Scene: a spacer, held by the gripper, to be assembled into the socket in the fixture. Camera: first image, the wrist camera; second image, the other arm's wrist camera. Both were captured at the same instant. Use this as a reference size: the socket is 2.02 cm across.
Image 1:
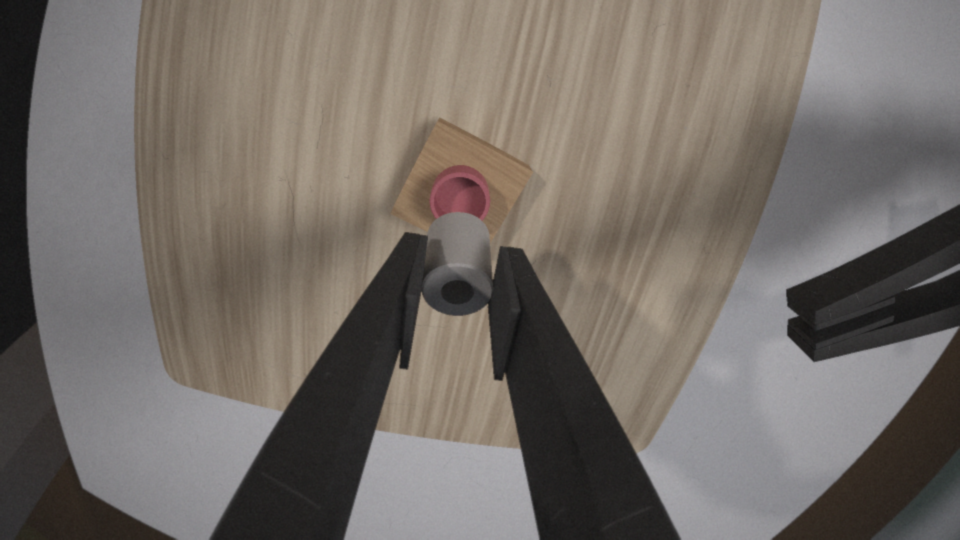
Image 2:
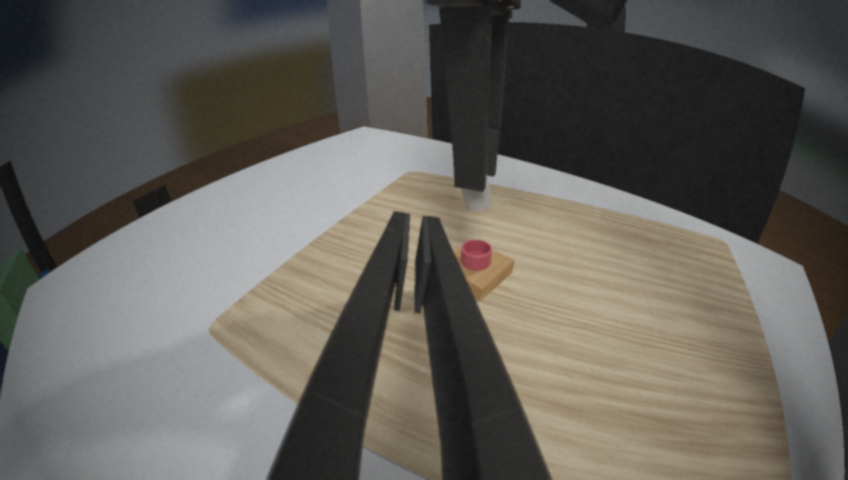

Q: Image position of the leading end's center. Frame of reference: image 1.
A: [458, 238]
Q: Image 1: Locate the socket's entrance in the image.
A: [459, 202]
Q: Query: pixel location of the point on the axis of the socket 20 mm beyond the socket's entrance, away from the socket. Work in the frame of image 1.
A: [459, 219]
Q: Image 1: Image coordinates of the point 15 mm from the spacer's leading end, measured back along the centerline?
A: [457, 269]
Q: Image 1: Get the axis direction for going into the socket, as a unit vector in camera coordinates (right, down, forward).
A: [-0.03, -0.44, 0.90]
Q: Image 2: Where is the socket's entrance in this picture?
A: [476, 247]
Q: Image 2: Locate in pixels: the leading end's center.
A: [478, 204]
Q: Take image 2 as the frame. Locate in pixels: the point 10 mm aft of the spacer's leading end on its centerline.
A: [475, 191]
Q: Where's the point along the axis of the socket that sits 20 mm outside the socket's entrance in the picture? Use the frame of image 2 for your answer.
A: [478, 225]
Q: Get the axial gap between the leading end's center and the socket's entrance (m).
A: 0.0368
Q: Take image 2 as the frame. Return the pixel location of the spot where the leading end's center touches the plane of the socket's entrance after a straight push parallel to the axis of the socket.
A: [476, 247]
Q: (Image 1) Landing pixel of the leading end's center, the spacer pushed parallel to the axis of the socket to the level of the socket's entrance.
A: [459, 202]
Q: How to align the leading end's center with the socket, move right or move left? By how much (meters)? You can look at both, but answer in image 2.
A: 0.0002 m right
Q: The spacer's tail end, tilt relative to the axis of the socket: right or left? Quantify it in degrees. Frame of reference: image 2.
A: 14° left
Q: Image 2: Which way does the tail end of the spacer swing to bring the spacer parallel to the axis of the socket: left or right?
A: right
